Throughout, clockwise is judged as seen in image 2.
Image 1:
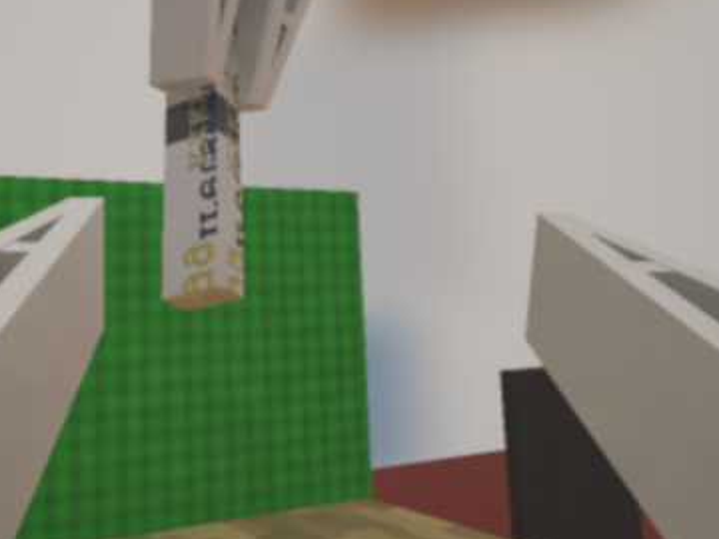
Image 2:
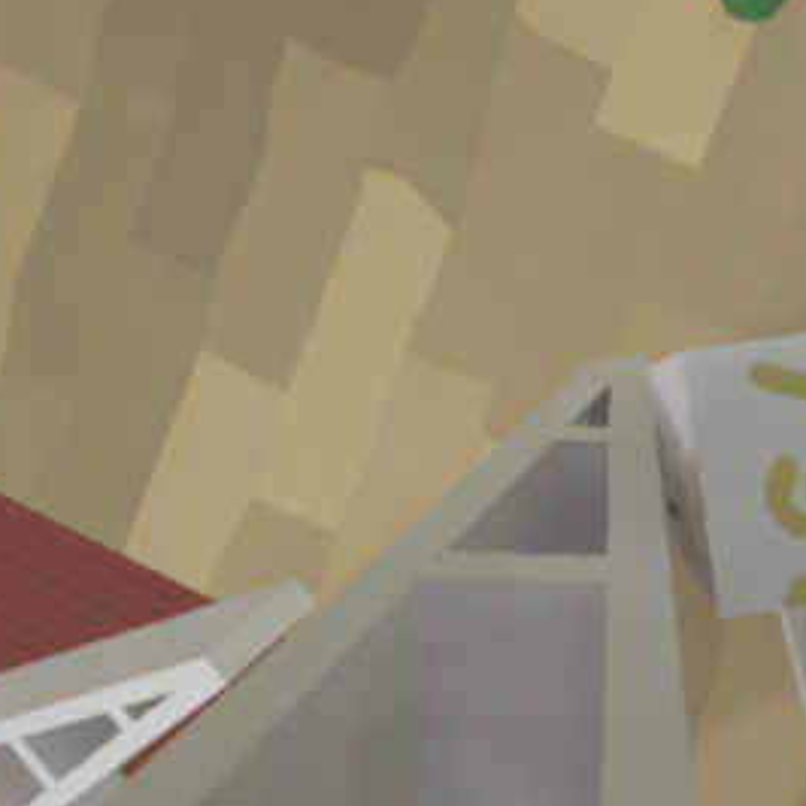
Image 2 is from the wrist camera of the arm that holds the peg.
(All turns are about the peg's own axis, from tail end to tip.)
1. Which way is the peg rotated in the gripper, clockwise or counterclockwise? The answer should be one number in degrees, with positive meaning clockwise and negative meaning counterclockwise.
-10
